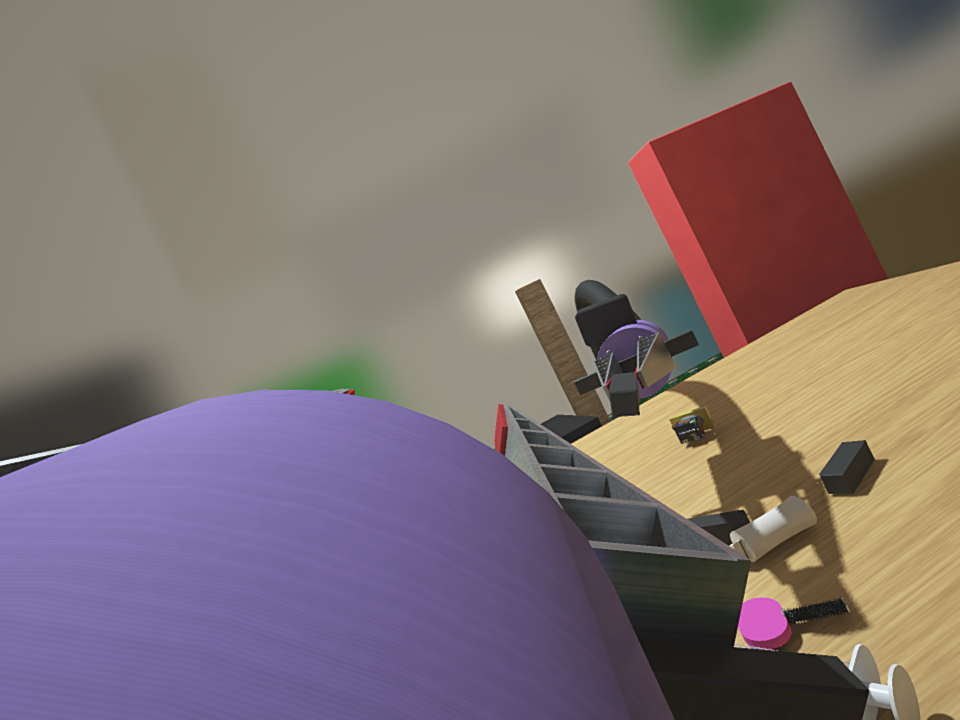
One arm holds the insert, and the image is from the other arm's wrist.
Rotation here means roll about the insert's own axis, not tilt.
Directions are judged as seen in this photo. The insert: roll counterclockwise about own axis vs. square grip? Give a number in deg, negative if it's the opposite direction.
-18
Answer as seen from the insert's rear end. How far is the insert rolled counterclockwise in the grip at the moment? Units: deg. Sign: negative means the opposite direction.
18
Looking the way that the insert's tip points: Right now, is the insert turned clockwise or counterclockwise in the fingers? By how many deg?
Counterclockwise, 18 degrees
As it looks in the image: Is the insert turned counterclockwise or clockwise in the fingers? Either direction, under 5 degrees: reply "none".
Clockwise
